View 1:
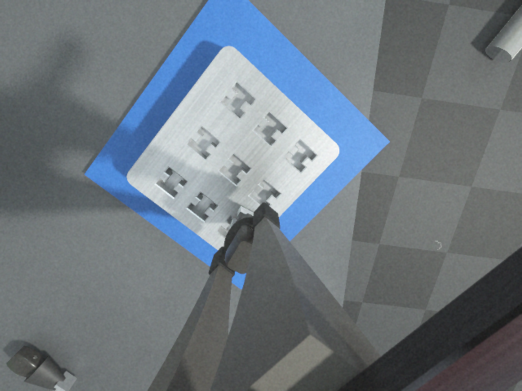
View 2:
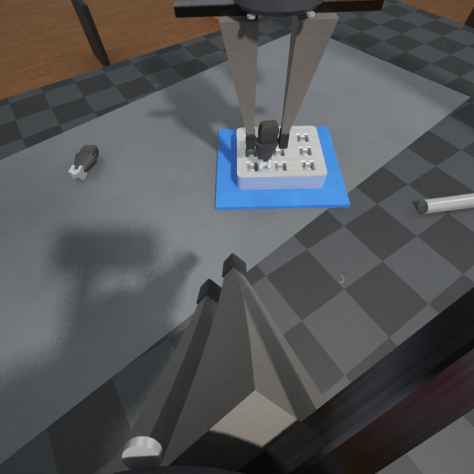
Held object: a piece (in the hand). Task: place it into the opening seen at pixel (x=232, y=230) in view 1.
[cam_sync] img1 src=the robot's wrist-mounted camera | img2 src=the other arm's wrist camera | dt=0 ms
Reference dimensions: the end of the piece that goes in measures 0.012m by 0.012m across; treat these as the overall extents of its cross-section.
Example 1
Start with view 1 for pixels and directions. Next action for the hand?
Tilt the piece's rear end 3° away from the viewer, pivoting on its tip. Turn it 11° clockwise, as seen from its rear end. Move the piece 6.2 mm to the left and 9.7 mm away from the viewer. Then push it straight in.
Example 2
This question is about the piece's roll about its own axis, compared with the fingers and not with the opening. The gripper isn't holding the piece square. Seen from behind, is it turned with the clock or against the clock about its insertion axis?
It's turned against the clock.
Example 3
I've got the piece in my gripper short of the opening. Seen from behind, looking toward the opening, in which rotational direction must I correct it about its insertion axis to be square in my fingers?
Clockwise
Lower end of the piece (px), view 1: x=245, y=219
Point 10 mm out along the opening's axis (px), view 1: x=230, y=237
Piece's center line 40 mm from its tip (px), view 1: x=243, y=250
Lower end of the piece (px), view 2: x=263, y=164
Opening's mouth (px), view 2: x=252, y=166
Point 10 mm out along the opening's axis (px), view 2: x=252, y=159
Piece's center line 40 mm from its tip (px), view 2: x=268, y=130
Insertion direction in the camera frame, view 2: [0.03, 0.53, 0.85]
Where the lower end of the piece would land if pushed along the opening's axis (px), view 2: x=263, y=166
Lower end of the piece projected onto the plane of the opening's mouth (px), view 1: x=245, y=217
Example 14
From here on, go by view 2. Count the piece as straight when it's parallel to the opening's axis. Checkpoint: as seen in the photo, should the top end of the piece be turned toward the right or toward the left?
left
